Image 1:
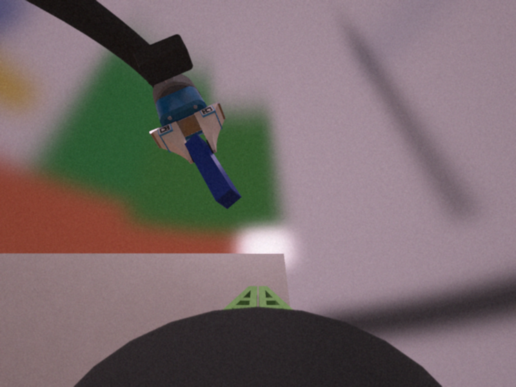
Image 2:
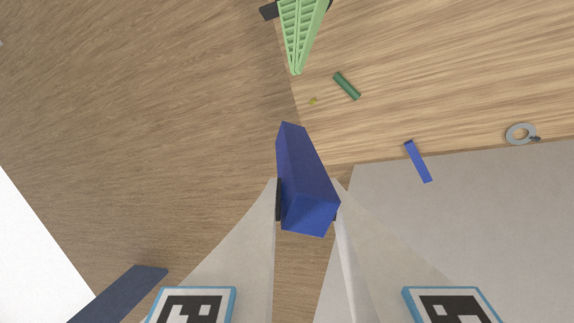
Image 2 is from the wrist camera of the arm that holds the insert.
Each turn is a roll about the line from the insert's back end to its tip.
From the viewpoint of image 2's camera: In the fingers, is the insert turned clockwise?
Yes
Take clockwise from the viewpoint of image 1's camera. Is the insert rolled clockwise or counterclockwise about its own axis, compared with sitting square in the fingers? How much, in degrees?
17.8° counterclockwise
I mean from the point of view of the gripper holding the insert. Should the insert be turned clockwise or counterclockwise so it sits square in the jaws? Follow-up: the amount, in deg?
17.8° counterclockwise
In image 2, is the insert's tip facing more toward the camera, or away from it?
Away
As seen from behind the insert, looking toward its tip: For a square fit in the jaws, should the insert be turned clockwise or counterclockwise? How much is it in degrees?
17.8° counterclockwise
